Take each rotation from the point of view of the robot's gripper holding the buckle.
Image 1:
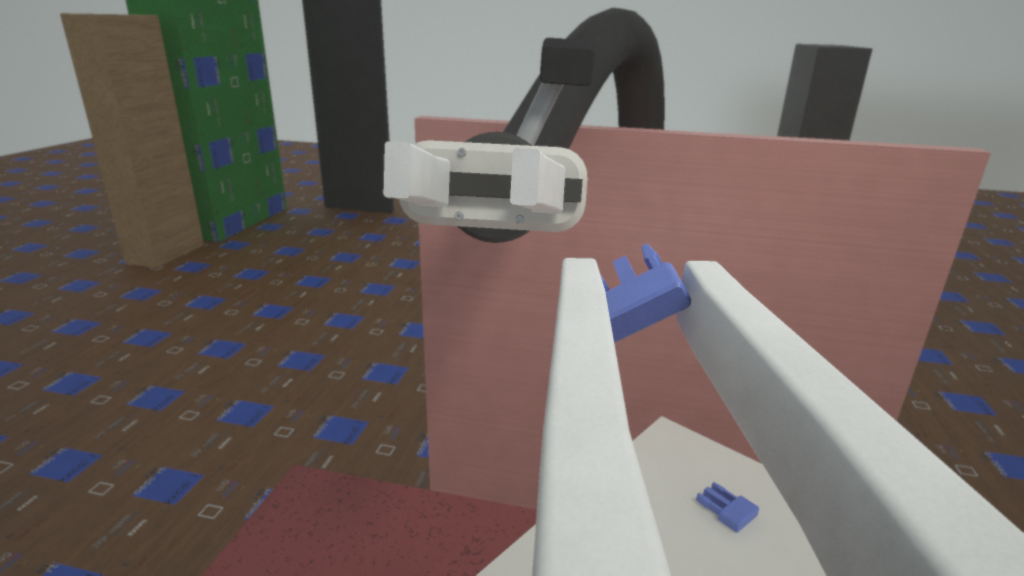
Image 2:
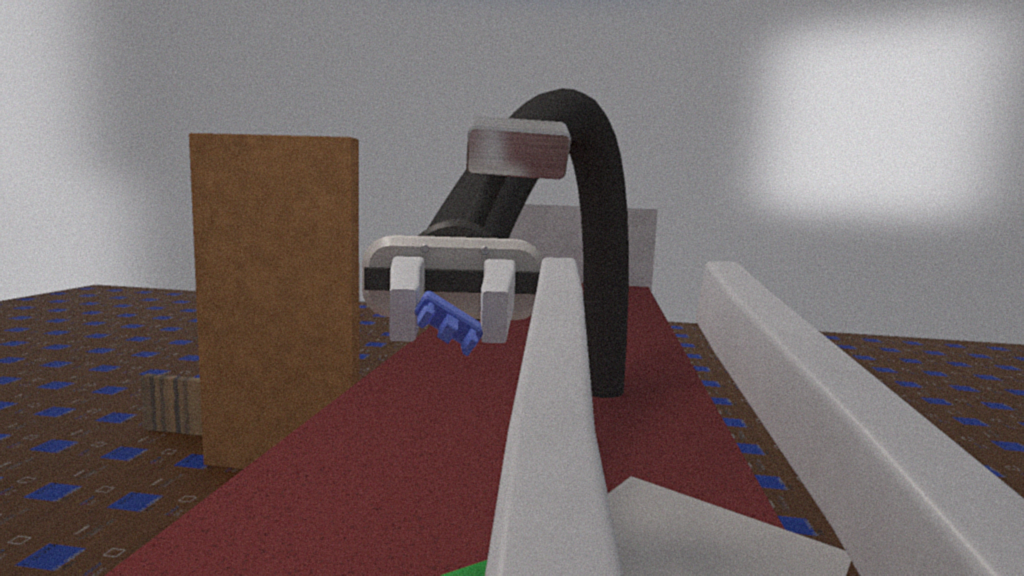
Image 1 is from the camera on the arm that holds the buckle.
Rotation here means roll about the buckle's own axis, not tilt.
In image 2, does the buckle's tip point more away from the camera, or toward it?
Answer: Toward

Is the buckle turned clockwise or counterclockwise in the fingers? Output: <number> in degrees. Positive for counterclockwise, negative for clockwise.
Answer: +32
